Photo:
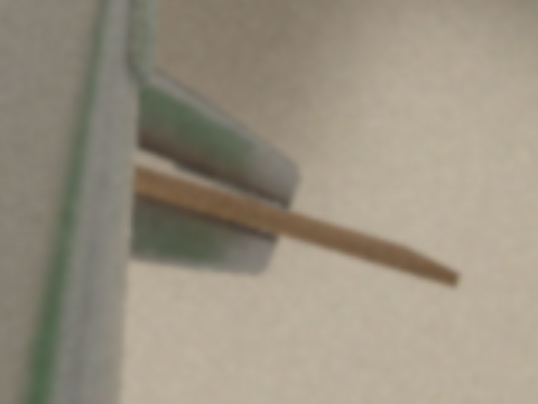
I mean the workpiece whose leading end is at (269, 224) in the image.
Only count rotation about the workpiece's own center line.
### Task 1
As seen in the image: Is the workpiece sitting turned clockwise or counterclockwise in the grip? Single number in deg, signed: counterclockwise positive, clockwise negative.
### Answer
4.6

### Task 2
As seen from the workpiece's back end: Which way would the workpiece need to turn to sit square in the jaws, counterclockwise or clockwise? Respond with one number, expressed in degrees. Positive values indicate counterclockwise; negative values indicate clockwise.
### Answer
4.6
